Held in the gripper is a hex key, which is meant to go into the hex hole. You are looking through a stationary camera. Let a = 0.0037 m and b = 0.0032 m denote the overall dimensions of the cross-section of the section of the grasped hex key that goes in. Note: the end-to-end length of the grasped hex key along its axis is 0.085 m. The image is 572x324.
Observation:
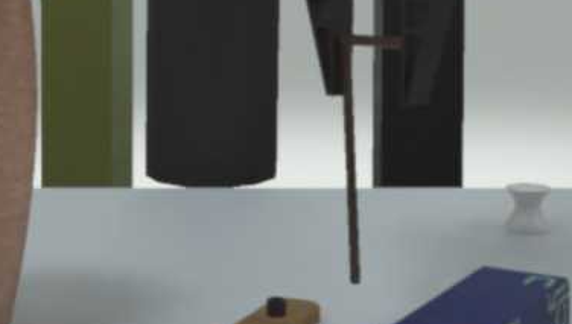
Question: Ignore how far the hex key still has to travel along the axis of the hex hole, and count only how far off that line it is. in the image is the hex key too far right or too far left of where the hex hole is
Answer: too far right

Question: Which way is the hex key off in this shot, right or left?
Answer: It's off to the right.

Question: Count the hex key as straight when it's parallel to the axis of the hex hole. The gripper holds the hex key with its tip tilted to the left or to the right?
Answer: The tip is tilted to the right.

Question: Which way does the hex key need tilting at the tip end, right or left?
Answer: Left

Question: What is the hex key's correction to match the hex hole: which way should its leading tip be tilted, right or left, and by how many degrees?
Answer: Left, 3 degrees
